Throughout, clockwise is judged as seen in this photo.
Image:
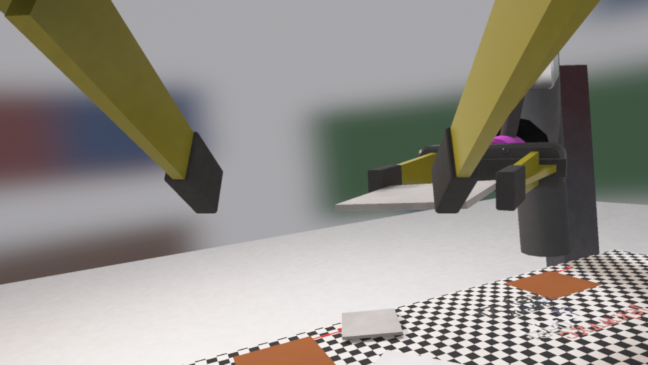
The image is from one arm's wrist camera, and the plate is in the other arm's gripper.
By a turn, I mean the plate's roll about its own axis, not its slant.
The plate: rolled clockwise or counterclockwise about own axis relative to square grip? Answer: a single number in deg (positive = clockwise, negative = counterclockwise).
-4.8
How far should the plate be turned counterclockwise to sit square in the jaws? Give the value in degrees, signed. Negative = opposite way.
-4.8
